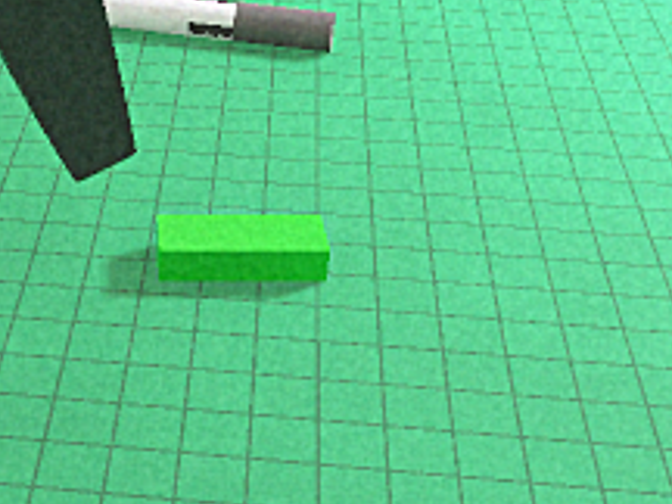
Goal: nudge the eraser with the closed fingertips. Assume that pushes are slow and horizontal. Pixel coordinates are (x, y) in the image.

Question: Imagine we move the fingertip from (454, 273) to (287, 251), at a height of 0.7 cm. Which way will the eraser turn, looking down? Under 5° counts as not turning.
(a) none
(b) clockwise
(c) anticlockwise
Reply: a
